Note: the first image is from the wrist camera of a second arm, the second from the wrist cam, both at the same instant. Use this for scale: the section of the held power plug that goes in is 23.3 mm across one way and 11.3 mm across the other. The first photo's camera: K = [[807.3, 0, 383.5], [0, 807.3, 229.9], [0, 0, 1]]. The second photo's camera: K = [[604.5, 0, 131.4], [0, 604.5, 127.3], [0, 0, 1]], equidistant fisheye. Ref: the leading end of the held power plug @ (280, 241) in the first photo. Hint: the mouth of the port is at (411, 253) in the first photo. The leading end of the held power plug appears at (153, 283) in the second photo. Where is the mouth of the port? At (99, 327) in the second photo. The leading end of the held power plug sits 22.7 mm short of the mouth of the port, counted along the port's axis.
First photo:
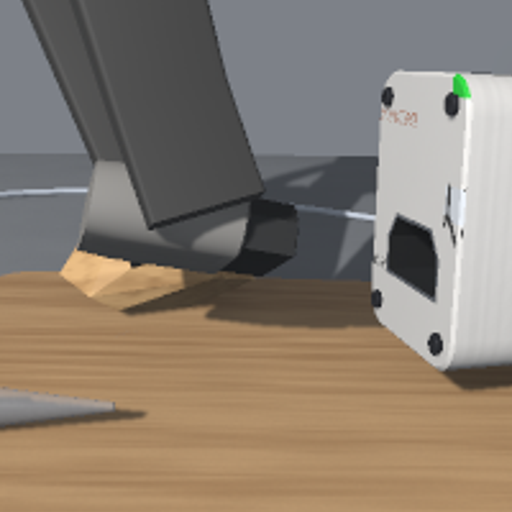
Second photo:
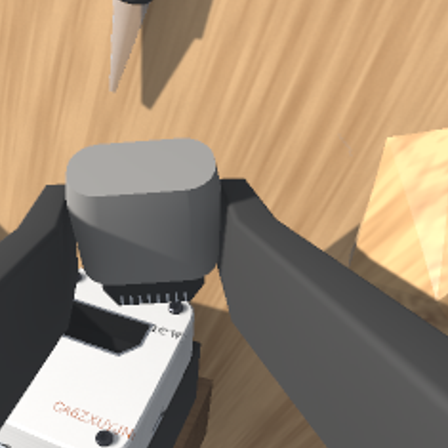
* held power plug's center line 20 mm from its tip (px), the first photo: (183, 224)
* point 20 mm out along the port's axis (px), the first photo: (314, 256)
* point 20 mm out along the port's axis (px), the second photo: (94, 274)
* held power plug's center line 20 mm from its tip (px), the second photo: (147, 229)
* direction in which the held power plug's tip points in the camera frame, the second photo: [0.09, 0.75, 0.66]
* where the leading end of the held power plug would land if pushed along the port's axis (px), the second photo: (154, 344)
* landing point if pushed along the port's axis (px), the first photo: (383, 238)

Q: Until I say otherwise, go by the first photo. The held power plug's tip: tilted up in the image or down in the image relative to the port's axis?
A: down

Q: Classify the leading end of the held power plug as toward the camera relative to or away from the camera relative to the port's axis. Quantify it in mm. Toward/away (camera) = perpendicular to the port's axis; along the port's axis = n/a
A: 15.0 mm away

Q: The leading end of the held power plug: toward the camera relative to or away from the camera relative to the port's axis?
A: away

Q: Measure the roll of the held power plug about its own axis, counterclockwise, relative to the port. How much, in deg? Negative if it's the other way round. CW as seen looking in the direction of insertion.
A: 24

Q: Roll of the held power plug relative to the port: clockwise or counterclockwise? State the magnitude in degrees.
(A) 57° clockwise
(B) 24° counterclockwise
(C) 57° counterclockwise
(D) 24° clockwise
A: B

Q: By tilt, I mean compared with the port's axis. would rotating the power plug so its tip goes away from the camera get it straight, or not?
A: no

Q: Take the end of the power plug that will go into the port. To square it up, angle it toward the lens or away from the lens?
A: Toward the lens

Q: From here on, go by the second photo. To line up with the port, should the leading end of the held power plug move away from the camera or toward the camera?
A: away

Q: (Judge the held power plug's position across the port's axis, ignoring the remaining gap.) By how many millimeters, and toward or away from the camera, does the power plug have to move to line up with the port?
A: 6.8 mm away from the camera.
